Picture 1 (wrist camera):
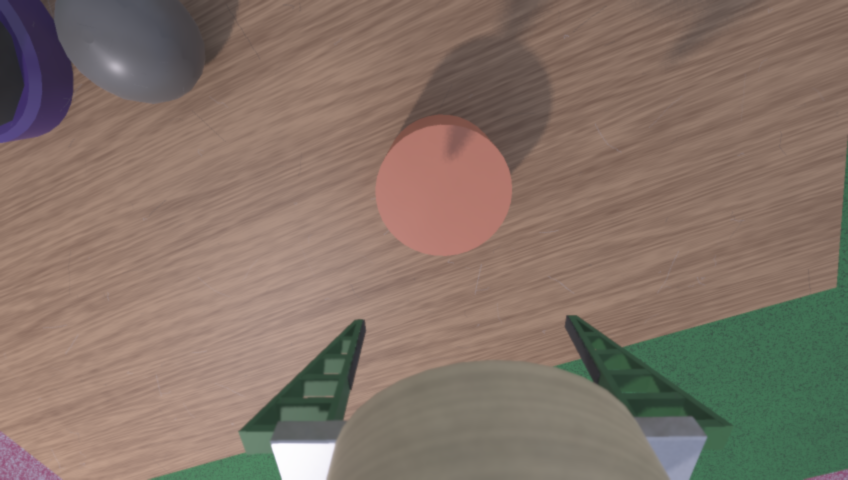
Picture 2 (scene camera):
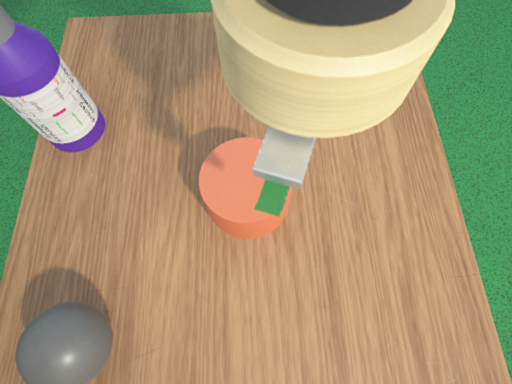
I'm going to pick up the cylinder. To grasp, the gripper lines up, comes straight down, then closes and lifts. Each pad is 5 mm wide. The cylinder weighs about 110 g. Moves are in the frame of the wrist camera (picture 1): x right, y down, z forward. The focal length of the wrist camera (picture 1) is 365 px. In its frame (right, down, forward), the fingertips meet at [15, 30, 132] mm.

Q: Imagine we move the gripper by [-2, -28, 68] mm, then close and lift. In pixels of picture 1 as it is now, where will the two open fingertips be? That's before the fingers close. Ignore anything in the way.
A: [382, 244] and [513, 241]

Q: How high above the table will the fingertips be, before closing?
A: 21 mm

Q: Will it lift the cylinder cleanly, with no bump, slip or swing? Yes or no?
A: No

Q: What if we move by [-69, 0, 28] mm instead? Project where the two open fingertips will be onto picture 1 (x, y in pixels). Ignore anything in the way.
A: [219, 309] and [381, 306]

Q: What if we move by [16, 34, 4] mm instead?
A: [408, 411] and [602, 409]

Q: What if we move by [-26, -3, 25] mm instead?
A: [315, 304] and [482, 300]

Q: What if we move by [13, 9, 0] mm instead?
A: [402, 350] and [602, 347]

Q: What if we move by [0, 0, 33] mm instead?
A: [377, 308] and [536, 304]

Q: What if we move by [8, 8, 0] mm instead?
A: [386, 347] and [586, 344]

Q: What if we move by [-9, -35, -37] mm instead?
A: [310, 223] and [587, 216]

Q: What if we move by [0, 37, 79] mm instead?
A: [387, 356] and [512, 354]
